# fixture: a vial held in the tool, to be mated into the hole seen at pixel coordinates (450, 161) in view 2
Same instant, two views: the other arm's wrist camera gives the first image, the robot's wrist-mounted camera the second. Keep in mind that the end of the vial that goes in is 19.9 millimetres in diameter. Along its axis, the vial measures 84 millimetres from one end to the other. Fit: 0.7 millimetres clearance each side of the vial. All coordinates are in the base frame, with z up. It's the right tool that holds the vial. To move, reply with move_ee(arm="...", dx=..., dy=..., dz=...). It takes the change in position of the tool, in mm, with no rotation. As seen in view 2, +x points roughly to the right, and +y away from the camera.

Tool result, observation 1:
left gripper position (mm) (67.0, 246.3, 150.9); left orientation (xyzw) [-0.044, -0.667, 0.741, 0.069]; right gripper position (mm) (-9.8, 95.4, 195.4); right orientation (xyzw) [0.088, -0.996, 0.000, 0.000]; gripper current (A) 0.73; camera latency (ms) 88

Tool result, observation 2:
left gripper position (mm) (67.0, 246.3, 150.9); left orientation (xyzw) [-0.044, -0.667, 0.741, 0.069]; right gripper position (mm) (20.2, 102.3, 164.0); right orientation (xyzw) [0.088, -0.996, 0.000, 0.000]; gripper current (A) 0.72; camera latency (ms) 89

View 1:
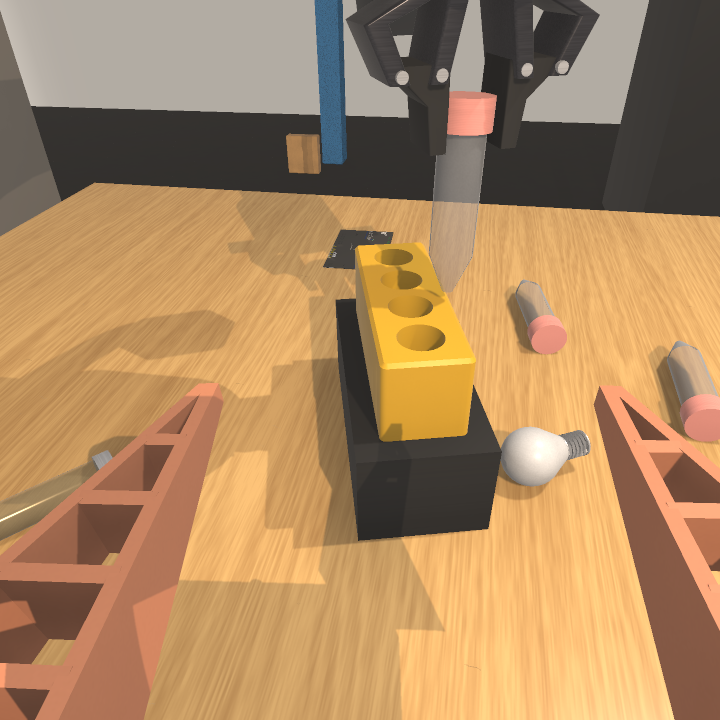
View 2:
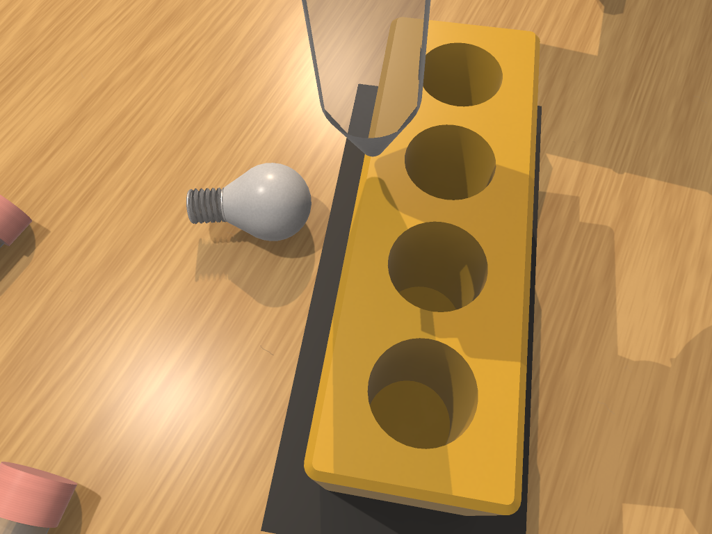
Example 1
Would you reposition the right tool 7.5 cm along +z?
move_ee(arm="right", dx=0.0, dy=0.0, dz=75.0)
